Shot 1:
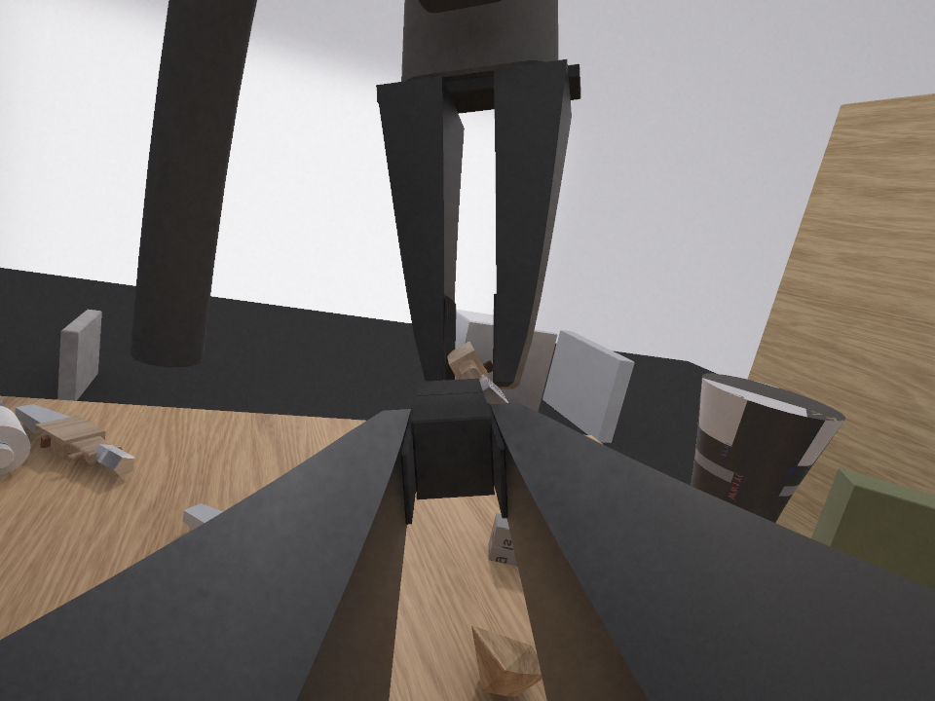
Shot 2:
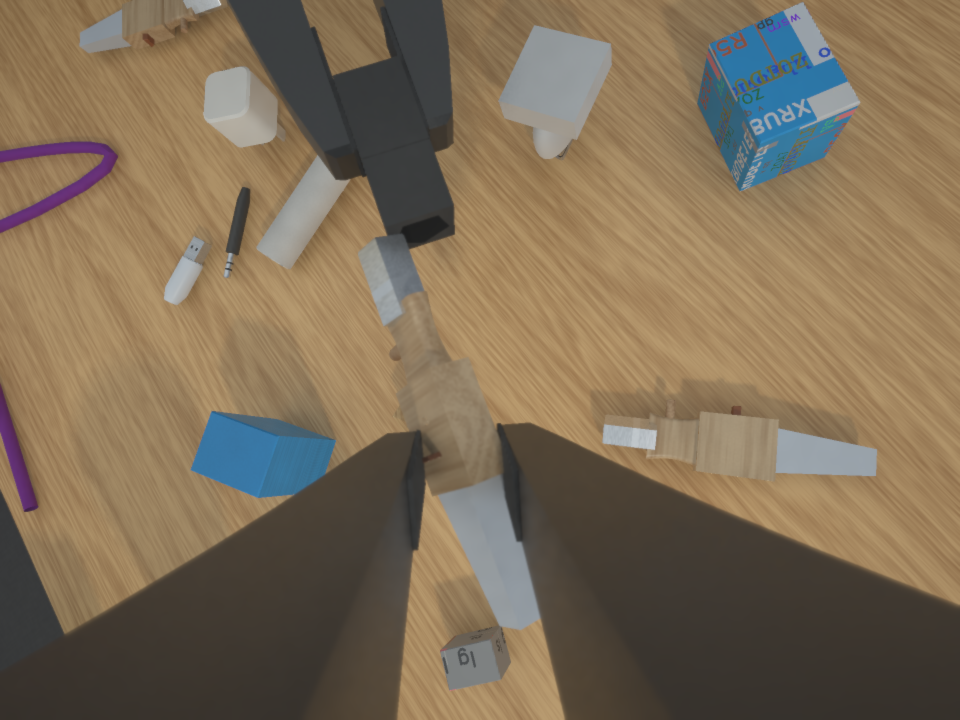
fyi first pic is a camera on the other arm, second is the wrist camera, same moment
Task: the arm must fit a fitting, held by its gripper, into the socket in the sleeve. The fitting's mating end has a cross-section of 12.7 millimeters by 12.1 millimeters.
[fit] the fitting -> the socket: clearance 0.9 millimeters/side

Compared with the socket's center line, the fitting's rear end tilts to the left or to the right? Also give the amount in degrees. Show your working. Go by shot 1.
Tip at [486, 407]
50 mm back along its center line: [474, 377]
If it were straight, that would be at [476, 375]
The difference has a component of 2.3 px to the left
At about 2.58 px/mm, that's 2.3 / 2.58 = 0.9 mm
Its rear end leans asin(0.9 / 50) = 1° that way, so its tip points to the right
Answer: 1° left

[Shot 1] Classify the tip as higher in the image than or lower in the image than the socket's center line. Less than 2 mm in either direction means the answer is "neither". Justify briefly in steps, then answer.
Tip at [486, 407], socket at [450, 410]
Gap along the axis ≈ 0.3 mm
Pushed straight in, it lands at [487, 407]
Its miss has a component of 2.1 px toward the top of the picture
Scale that way ≈ 3.25 px/mm
Offset = 2.1 / 3.25 = 0.6 mm
Answer: neither

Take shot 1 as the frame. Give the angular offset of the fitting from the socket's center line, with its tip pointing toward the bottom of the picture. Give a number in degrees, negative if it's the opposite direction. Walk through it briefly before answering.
Tip at [486, 407]
50 mm back along its center line: [474, 377]
If it were straight, that would be at [476, 375]
The difference has a component of 2.0 px toward the bottom of the picture
At about 2.53 px/mm, that's 2.0 / 2.53 = 0.8 mm
Its rear end leans asin(0.8 / 50) = 1° that way, so its tip points toward the top of the picture
Answer: -1

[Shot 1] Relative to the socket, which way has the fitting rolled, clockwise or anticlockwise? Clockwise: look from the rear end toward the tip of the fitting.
clockwise

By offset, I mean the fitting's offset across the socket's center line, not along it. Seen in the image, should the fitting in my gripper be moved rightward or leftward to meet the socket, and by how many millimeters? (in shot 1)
Leftward, 10.9 mm

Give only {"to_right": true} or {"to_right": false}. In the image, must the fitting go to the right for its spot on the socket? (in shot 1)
{"to_right": false}
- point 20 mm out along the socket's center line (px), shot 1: [449, 395]
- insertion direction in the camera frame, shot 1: [0.03, 0.15, -0.99]
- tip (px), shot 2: [382, 245]
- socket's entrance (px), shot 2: [422, 231]
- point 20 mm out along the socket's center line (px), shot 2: [447, 301]
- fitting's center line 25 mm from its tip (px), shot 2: [415, 334]
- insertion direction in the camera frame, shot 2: [-0.33, -0.93, 0.16]
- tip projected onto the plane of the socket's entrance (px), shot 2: [381, 244]
